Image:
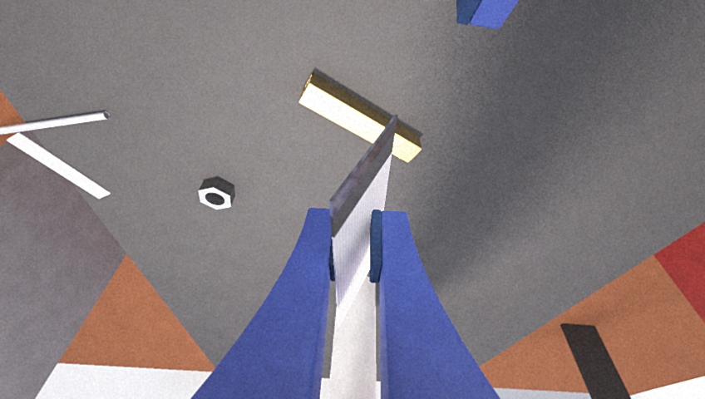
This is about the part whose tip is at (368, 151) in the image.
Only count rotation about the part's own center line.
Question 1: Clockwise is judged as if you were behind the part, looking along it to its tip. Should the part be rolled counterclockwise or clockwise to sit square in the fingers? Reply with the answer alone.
Clockwise
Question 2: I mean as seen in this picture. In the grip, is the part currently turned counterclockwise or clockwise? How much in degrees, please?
Clockwise, 25.1°
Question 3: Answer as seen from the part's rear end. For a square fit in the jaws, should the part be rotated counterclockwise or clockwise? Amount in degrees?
Clockwise, 25.1°
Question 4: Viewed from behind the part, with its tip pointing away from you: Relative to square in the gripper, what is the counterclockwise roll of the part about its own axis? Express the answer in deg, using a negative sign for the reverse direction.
25.1
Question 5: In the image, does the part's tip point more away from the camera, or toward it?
Toward
